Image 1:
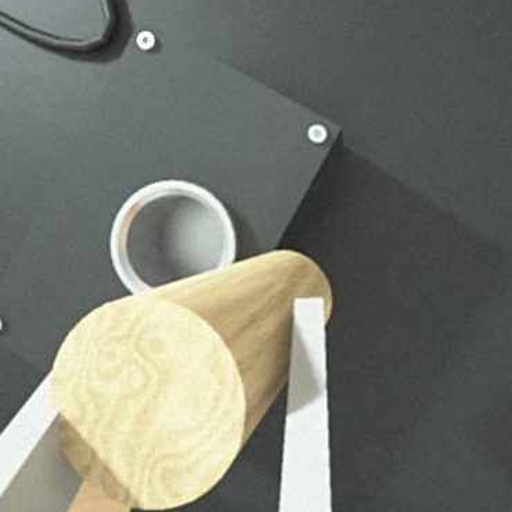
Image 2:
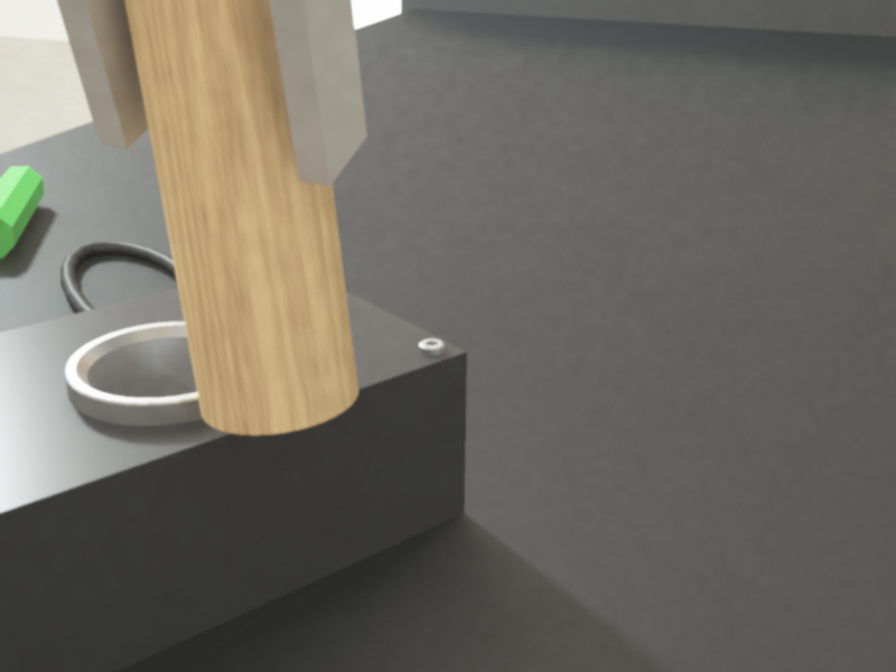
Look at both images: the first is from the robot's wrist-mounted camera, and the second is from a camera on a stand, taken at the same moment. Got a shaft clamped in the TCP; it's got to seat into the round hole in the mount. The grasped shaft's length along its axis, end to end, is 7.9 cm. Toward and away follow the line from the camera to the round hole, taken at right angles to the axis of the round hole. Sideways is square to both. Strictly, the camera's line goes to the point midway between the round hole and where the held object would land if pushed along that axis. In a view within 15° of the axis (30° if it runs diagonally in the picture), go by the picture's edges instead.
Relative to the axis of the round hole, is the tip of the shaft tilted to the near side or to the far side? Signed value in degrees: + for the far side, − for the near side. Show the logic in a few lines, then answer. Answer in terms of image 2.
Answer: If it were straight, the shaft would be seen about 63° from end-on
It's seen about 66° from end-on
Its tail end leans 66 - 63 = 3° to the far side, so its tip points to the near side
Final answer: -3

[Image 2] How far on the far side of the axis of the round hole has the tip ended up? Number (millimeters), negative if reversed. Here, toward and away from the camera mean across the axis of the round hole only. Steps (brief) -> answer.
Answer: Image 2: tip at (280, 399), round hole at (165, 359)
Image 1: tip at (283, 298), round hole at (172, 244)
Let g be the gap along the axis, d the offset away from image 2's camera, and s the offset to the right in image 2
s ≈ 20.9 mm
In image 2 it looks -9.3 mm out along the axis: 0.91 g + 0.41 d - 0.02 s = -9.3
In image 1 it looks 22.1 mm across the axis (down is positive): -0.92 d - 0.38 s = 22.1
Solving: g = 5.0 mm, d = -32.7 mm
Final answer: -32.7

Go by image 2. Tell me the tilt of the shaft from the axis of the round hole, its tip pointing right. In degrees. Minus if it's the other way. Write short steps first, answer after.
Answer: Tip at (280, 399)
50 mm back along its center line: (237, 123)
If it were straight, that would be at (264, 125)
The difference has a component of 26.0 px left
At about 6.19 px/mm, that's 26.0 / 6.19 = 4.2 mm
Its tail end leans asin(4.2 / 50) = 5° that way, so its tip points right
Final answer: +5
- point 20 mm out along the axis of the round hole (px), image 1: (145, 249)
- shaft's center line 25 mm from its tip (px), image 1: (259, 316)
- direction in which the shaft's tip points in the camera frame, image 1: [0.17, 0.01, 0.99]
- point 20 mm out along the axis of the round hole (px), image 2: (156, 267)
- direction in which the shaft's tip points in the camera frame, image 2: [0.09, 0.93, 0.36]
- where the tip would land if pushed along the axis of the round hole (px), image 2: (281, 423)
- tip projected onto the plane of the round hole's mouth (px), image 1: (286, 295)

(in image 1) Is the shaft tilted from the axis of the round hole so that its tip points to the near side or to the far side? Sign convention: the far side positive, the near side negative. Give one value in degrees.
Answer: -5

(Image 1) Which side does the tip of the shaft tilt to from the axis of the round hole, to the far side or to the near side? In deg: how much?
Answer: 5° to the near side
